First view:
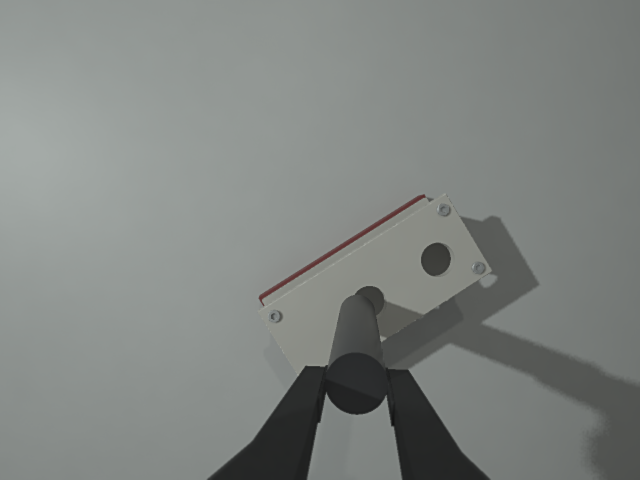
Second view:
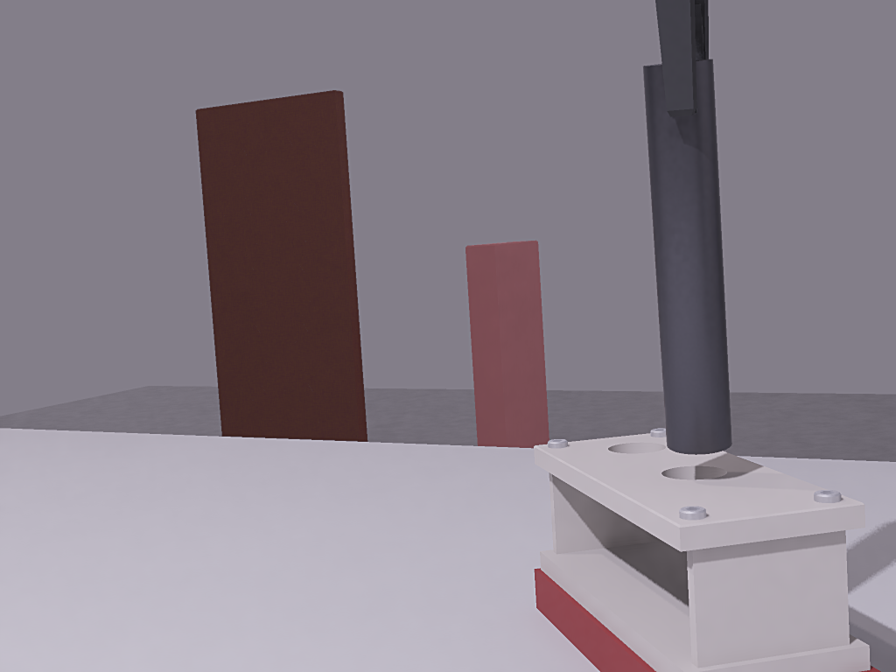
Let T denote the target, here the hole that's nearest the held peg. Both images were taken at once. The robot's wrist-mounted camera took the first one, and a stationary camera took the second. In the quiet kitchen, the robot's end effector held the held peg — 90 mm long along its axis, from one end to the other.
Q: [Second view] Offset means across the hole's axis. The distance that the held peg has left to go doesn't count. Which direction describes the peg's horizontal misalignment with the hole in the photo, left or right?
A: Right

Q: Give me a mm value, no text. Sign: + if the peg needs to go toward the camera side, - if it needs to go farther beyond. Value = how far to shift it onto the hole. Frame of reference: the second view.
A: -7

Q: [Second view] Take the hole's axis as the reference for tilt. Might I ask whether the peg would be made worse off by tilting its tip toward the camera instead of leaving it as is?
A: No
